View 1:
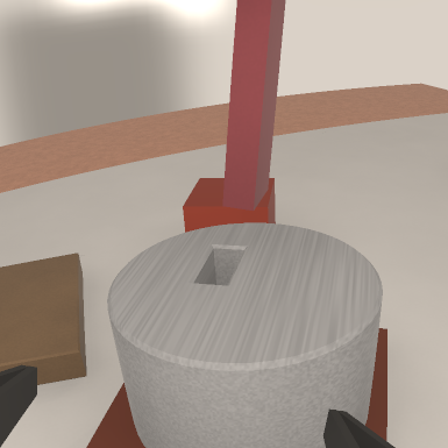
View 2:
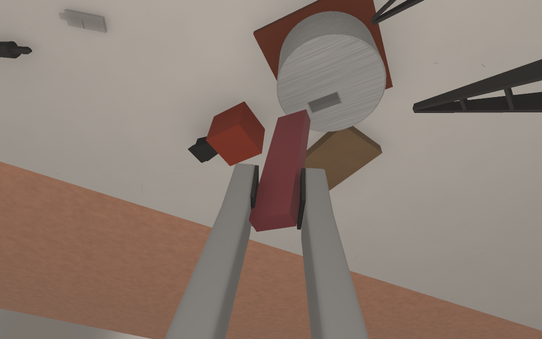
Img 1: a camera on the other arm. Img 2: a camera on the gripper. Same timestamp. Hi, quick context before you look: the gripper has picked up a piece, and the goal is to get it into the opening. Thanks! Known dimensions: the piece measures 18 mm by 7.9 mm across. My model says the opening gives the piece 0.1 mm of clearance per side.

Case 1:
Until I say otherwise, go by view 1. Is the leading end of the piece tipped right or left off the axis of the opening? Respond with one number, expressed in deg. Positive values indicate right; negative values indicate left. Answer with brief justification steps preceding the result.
Leading end at (246, 197)
50 mm back along its center line: (262, 2)
If it were straight, that would be at (238, 2)
The difference has a component of 24.9 px right
At about 4.26 px/mm, that's 24.9 / 4.26 = 5.8 mm
Its back end leans asin(5.8 / 50) = 7° that way, so its leading end points left
=> -7
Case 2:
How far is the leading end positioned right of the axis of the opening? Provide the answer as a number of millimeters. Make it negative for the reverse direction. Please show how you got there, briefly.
Leading end at (246, 197), opening at (219, 263)
Gap along the axis ≈ 9.9 mm
Pushed straight in, it lands at (248, 231)
Its miss has a component of 30.3 px right
Scale that way ≈ 3.93 px/mm
Offset = 30.3 / 3.93 = 7.7 mm
=> 7.7
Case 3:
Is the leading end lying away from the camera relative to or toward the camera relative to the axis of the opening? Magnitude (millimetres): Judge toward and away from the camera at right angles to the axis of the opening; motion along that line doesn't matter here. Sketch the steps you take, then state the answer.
View 1: leading end at (246, 197), opening at (219, 263)
View 2: leading end at (294, 119), opening at (324, 103)
Let g be the gap along the axis, d the offset away from view 1's camera, and s the offset to the right in view 1
s ≈ 7.7 mm
In view 1 it looks 16.7 mm out along the axis: 0.88 g + 0.47 d - 0.02 s = 16.7
In view 2 it looks -18.6 mm across the axis (right is positive): -0.88 d - 0.48 s = -18.6
Solving: g = 10.1 mm, d = 16.9 mm
=> 16.9 mm away
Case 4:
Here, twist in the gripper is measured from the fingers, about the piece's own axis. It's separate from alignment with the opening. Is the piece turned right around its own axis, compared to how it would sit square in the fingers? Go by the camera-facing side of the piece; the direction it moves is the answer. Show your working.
Across its leading end, its midline runs from (232, 195) to (261, 199)
Square in the fingers, that would run from (235, 193) to (258, 201)
So it's rolled about 26° right
=> Yes
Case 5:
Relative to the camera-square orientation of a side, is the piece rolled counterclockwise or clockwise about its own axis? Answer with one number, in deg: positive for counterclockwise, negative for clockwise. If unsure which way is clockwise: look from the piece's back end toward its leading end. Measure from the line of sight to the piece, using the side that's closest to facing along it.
-12
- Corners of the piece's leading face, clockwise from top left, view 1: (240, 185), (268, 189), (253, 210), (222, 206)
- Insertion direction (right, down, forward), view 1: [0.04, 0.86, 0.50]
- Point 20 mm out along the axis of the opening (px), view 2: (326, 123)
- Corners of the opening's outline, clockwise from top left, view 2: (307, 103), (337, 92), (341, 103), (312, 113)
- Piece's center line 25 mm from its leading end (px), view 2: (289, 143)
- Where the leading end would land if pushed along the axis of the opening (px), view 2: (294, 109)
